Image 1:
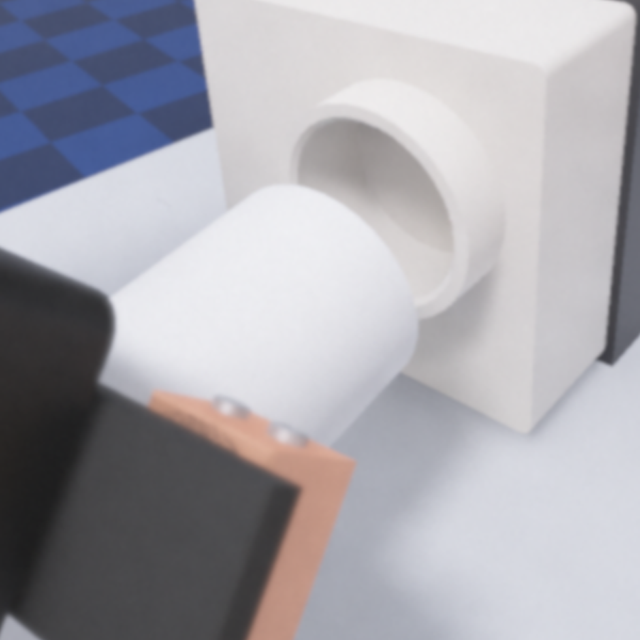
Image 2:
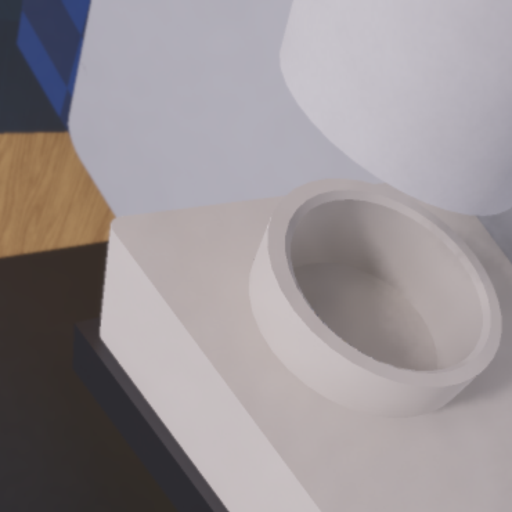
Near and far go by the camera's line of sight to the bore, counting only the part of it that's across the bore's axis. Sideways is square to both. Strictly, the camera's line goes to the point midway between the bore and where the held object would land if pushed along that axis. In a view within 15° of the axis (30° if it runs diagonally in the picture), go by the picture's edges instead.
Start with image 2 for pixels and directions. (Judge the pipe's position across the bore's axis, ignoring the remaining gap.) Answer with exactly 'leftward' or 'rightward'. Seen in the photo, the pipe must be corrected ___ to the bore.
rightward
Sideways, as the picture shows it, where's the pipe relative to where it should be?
Too far left
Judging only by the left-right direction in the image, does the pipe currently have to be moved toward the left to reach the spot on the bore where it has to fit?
No
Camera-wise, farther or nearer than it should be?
Farther
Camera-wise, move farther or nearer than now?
Nearer
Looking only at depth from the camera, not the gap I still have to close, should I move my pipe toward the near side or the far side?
Toward the near side.
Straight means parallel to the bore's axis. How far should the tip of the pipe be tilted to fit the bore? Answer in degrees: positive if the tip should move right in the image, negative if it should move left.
-3.6°
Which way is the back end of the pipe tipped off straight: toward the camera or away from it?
The back end is tipped away from the camera.
